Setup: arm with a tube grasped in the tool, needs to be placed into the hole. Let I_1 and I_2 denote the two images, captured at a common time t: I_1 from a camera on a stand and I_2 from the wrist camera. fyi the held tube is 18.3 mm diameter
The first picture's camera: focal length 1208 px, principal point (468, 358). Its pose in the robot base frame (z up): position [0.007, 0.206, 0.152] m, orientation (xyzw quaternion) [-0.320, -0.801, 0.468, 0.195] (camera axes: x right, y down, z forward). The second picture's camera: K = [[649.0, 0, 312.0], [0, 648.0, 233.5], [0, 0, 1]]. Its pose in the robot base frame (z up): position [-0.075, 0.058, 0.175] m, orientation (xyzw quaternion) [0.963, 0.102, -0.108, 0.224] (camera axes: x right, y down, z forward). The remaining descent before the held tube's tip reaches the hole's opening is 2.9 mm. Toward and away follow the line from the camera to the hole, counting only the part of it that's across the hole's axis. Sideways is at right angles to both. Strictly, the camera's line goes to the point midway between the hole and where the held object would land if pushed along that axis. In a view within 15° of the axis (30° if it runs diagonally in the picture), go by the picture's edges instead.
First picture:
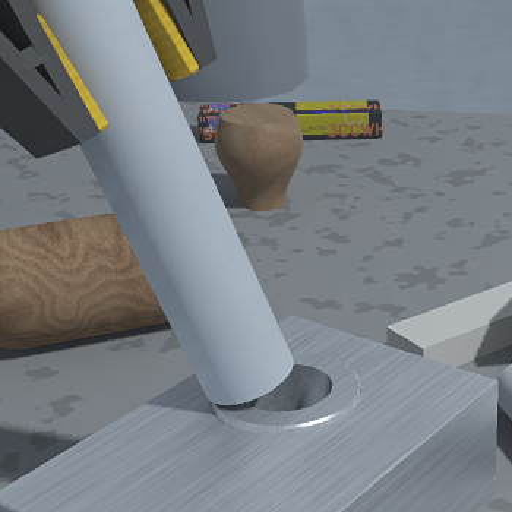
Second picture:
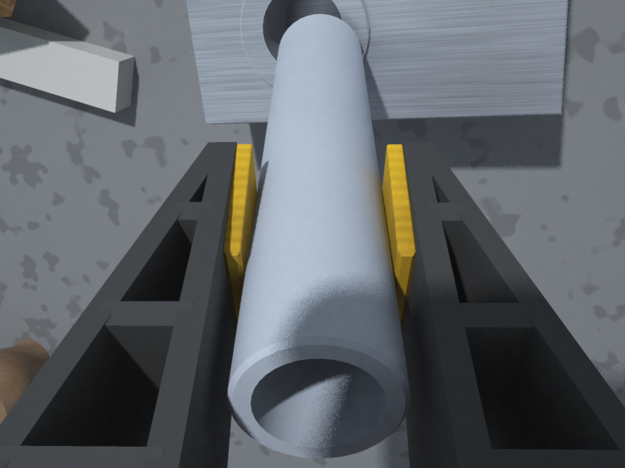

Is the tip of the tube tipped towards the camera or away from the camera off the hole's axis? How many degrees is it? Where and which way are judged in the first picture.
Away, 1°
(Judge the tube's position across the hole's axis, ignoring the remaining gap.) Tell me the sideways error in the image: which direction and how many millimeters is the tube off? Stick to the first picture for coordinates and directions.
Left, 6.8 mm
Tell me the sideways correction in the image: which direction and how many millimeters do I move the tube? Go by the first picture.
Right, 6.8 mm
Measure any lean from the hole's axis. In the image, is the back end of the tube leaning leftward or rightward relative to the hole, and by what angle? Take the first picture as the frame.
Leftward, 18°
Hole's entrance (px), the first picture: (285, 387)
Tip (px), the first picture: (249, 375)
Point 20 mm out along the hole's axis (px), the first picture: (279, 296)
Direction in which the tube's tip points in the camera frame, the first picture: [0.28, 0.80, 0.53]
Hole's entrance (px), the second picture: (302, 30)
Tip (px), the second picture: (319, 55)
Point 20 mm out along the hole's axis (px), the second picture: (275, 44)
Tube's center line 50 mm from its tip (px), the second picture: (319, 170)
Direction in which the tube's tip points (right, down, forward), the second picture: [0.01, -0.58, 0.81]
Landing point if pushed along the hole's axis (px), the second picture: (323, 53)
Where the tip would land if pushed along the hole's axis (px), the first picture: (250, 388)
